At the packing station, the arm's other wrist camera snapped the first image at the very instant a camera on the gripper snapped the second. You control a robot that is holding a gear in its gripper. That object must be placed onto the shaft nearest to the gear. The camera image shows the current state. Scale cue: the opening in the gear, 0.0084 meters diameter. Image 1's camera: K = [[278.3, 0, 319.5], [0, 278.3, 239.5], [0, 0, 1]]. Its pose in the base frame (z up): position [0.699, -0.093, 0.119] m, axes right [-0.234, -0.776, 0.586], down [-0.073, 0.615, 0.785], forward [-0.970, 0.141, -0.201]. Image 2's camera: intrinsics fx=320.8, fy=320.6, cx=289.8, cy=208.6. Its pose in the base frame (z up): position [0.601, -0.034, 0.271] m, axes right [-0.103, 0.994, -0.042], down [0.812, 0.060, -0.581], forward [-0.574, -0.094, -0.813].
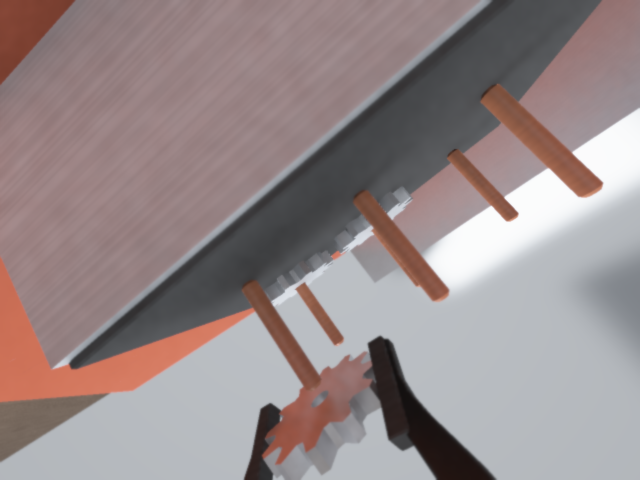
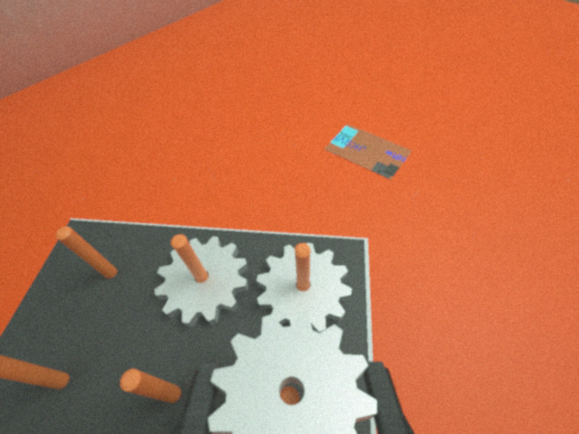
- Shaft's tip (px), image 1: (315, 387)
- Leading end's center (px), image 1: (319, 398)
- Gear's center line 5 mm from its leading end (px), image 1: (327, 409)
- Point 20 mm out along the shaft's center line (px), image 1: (346, 434)
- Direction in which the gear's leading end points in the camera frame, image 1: [-0.60, -0.80, 0.07]
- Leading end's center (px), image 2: (291, 396)
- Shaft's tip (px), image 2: (288, 397)
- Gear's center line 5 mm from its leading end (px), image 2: (291, 392)
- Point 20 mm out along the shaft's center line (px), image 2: (285, 391)
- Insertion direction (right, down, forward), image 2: [0.04, 0.58, 0.81]
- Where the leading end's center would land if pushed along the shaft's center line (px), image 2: (292, 397)
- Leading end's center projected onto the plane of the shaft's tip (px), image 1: (313, 388)
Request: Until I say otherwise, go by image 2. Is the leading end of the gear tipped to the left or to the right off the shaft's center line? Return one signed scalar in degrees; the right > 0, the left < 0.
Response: -2
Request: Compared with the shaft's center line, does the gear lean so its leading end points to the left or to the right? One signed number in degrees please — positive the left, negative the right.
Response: 2
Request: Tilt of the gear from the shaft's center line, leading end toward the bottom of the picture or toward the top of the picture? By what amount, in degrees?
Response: Down, 7°
